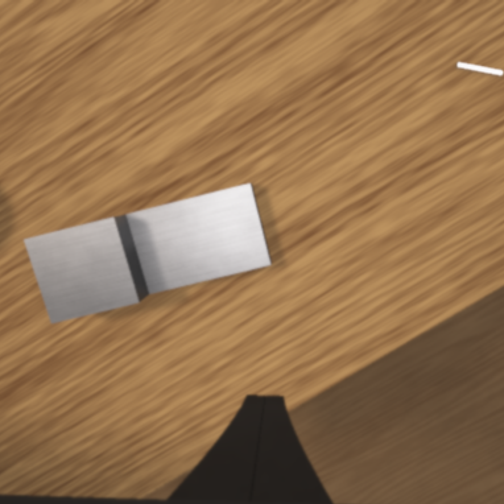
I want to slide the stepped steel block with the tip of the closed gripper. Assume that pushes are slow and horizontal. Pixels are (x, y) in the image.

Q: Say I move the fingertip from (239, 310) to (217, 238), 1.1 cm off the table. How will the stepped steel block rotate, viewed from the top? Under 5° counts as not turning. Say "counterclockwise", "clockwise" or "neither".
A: counterclockwise
